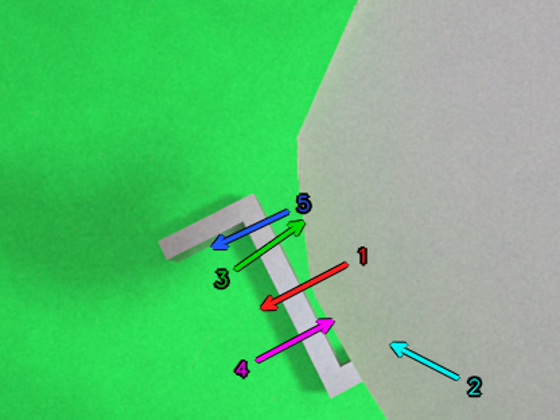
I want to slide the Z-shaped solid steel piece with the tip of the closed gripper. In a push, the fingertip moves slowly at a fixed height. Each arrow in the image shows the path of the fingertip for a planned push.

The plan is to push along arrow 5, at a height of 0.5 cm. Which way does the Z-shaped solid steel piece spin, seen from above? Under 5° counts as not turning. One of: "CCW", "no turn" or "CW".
CCW
